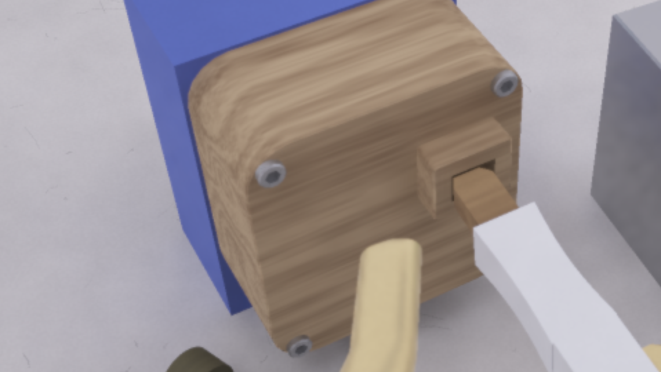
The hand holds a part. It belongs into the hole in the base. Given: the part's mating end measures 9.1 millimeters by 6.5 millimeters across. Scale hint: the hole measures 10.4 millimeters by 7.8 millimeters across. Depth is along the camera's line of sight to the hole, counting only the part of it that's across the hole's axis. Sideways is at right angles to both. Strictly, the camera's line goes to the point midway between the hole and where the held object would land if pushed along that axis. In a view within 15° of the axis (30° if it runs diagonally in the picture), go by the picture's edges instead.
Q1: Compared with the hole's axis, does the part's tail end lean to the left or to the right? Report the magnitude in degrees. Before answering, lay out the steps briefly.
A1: Tip at (466, 179)
50 mm back along its center line: (590, 356)
If it were straight, that would be at (601, 348)
The difference has a component of 13.3 px to the left
At about 5.39 px/mm, that's 13.3 / 5.39 = 2.5 mm
Its tail end leans asin(2.5 / 50) = 3° that way, so its tip points to the right
Answer: 3° left
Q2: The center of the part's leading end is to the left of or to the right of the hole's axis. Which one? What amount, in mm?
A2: 1.1 mm left
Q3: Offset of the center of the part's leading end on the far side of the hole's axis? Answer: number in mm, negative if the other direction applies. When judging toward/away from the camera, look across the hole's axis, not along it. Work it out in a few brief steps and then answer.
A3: Tip at (466, 179), hole at (473, 180)
Gap along the axis ≈ 0.7 mm
Pushed straight in, it lands at (464, 177)
Its miss has a component of 7.6 px nearer to the camera
Scale that way ≈ 2.84 px/mm
Offset = 7.6 / 2.84 = 2.7 mm
Answer: -2.7
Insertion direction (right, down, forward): [-0.50, -0.66, 0.56]
